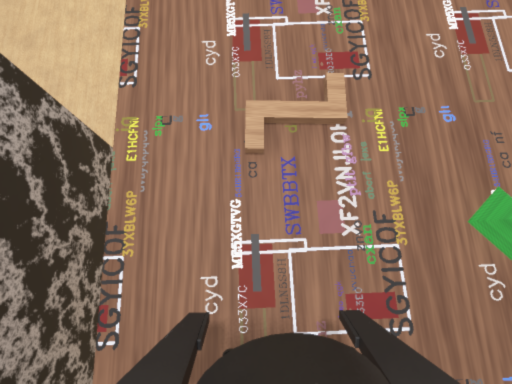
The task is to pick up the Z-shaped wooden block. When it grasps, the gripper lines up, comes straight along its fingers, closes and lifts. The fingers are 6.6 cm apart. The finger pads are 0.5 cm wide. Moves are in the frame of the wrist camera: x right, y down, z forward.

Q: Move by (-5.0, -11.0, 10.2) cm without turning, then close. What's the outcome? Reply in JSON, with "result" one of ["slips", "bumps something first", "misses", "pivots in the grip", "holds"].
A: {"result": "bumps something first"}

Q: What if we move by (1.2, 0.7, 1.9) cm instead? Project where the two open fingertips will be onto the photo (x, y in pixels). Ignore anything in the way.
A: (236, 314) and (351, 313)

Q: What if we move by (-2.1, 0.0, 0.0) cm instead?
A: (167, 316) and (296, 314)

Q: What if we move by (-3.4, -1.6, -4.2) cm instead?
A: (99, 322) and (280, 319)

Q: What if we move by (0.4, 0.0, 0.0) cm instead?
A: (217, 316) and (346, 314)
